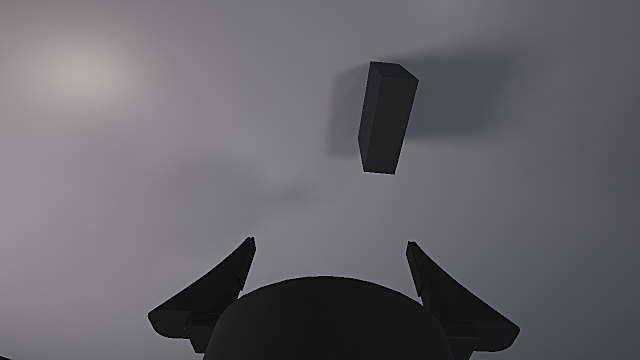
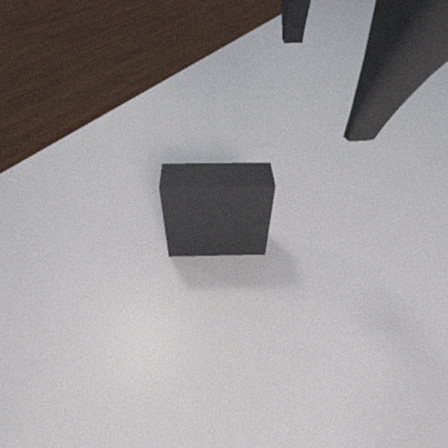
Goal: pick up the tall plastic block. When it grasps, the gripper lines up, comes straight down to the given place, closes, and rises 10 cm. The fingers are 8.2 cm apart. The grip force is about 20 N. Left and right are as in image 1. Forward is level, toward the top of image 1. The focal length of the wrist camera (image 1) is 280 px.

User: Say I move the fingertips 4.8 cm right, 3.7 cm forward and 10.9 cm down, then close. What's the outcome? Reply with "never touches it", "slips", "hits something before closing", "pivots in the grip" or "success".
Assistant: success

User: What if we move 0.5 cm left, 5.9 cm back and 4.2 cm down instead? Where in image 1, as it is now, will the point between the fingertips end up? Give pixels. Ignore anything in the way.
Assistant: (322, 262)

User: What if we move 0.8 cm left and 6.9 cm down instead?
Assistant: (320, 179)
